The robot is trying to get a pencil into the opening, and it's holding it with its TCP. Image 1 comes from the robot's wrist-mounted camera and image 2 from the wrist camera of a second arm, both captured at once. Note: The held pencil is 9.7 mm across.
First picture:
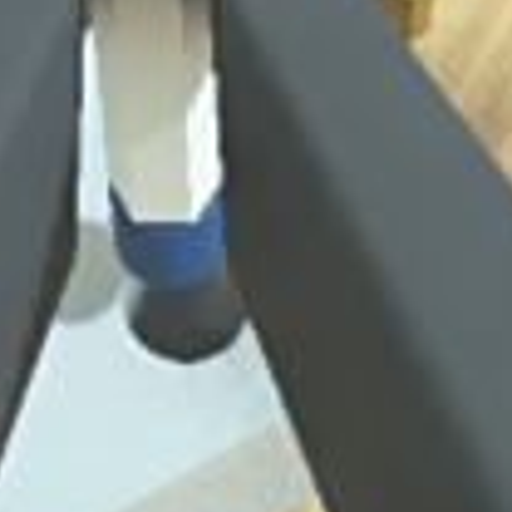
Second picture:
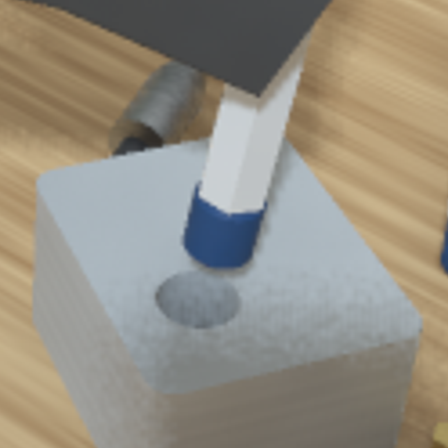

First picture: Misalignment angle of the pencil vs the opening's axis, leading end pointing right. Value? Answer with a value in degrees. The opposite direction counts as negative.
1
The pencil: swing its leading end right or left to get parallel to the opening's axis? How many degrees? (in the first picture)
Left, 1 deg
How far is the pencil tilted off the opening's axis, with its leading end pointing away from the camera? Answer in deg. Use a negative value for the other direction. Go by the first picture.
-6
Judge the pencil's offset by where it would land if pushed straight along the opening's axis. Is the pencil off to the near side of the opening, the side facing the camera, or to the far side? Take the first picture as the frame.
far
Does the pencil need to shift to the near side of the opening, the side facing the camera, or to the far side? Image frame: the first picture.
near
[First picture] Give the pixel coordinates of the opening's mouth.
(185, 297)
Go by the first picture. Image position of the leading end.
(169, 241)
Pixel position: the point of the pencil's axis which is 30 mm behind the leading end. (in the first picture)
(155, 37)
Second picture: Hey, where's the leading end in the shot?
(216, 251)
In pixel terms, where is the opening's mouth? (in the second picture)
(198, 299)
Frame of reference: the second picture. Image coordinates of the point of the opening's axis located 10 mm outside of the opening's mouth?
(204, 244)
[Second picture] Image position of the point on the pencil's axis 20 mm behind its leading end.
(247, 133)
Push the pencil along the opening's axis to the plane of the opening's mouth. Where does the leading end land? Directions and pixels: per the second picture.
(211, 294)
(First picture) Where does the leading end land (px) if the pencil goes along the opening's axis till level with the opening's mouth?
(170, 278)
